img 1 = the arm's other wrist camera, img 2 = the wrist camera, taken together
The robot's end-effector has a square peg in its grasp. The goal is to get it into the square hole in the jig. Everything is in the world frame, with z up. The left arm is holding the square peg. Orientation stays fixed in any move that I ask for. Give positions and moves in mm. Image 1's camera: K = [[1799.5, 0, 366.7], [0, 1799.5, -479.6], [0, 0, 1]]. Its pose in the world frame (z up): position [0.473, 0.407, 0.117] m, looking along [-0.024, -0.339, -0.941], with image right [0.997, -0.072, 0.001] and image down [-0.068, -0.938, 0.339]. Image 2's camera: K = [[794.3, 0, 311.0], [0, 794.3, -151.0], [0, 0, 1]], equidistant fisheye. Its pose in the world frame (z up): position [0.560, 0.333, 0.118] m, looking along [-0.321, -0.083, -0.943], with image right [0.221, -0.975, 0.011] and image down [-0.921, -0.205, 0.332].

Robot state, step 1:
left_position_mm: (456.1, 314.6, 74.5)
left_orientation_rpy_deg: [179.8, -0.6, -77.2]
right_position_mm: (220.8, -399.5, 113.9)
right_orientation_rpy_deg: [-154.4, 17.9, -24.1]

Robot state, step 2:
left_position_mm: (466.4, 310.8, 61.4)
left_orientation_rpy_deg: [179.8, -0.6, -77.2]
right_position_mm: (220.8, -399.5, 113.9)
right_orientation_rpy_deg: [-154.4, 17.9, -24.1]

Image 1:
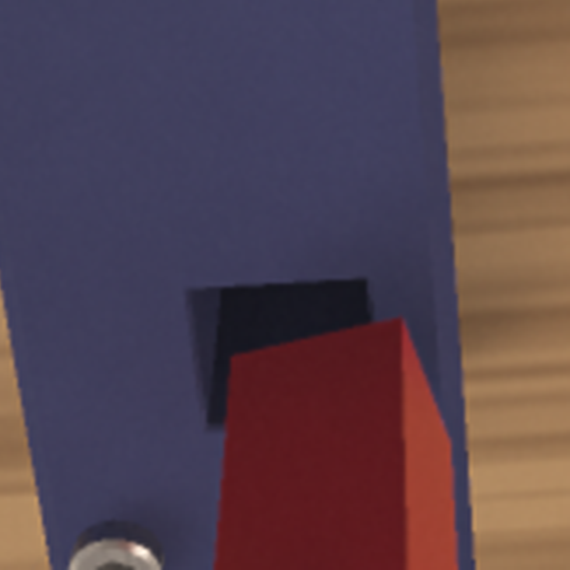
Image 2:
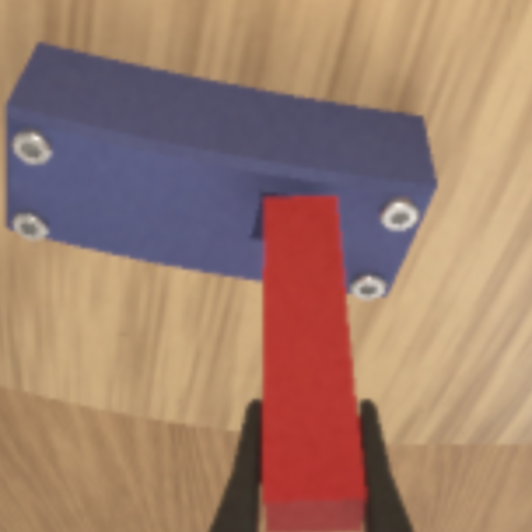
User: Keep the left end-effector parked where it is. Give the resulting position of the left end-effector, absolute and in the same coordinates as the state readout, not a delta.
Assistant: (466.4, 310.8, 61.4)

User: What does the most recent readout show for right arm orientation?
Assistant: [-154.4, 17.9, -24.1]

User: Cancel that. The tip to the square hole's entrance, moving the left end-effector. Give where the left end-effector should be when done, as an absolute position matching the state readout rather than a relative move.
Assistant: (462.5, 311.6, 58.2)
